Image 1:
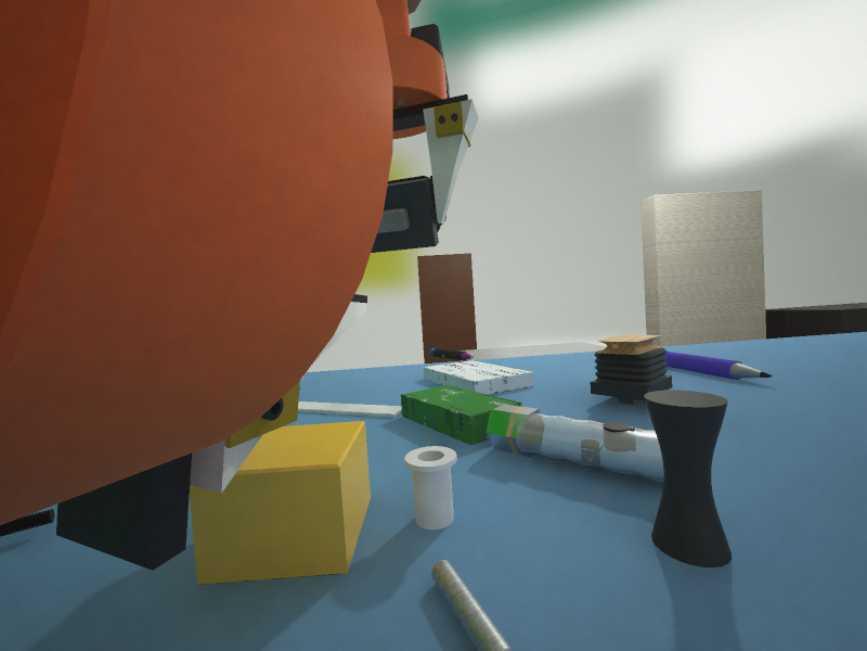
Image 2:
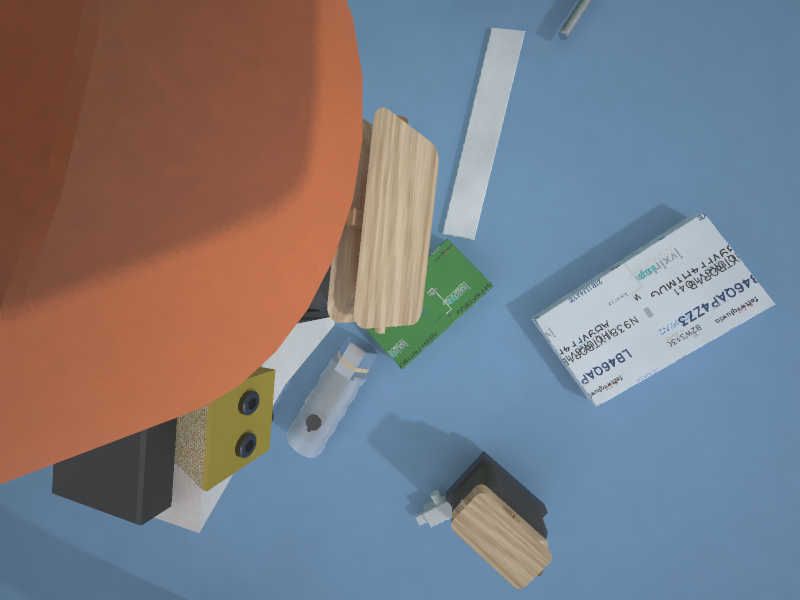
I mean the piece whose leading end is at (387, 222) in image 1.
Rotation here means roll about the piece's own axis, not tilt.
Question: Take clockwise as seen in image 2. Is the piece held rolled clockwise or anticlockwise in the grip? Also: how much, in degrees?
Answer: 0°
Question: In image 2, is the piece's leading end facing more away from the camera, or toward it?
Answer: away
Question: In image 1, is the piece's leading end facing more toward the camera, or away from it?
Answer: toward
